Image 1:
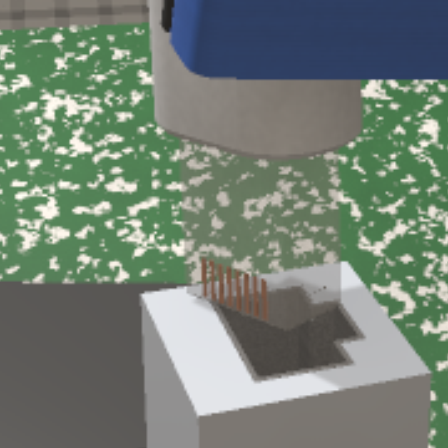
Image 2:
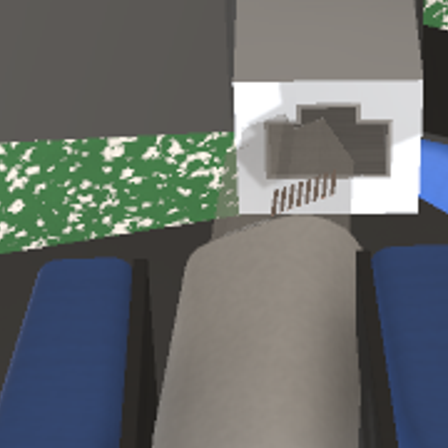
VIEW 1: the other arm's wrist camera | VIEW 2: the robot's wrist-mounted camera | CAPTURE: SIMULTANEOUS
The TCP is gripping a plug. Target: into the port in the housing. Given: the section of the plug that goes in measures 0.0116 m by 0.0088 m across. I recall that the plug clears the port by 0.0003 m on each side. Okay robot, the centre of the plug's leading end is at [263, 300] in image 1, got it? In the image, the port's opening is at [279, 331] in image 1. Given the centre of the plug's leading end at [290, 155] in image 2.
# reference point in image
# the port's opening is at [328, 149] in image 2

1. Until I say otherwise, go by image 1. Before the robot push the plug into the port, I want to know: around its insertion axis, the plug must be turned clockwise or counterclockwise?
Clockwise
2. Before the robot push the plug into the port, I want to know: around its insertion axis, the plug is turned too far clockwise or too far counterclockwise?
Too far counterclockwise
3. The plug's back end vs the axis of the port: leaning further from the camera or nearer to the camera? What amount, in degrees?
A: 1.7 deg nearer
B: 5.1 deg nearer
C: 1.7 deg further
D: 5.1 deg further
D
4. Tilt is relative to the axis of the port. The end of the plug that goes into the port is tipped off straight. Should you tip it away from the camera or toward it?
away
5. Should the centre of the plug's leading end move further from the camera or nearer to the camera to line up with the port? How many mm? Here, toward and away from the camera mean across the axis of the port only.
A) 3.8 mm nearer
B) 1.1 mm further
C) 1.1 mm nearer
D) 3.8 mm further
A
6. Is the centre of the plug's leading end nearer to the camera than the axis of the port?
no
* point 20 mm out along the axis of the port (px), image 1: [278, 103]
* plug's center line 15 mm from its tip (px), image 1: [257, 129]
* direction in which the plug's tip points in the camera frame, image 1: [0.02, 0.96, 0.29]
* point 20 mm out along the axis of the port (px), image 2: [333, 300]
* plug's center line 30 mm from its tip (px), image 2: [259, 397]
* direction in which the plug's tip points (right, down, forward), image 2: [0.11, -0.53, 0.84]
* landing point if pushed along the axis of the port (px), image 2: [290, 150]
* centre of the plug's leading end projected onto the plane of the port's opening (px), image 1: [263, 308]
